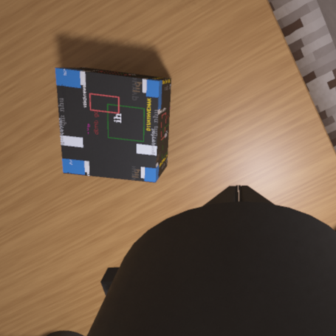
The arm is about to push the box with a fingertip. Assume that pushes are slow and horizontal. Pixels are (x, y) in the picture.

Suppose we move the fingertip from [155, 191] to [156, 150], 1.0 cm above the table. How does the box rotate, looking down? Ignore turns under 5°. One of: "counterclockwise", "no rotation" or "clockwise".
counterclockwise
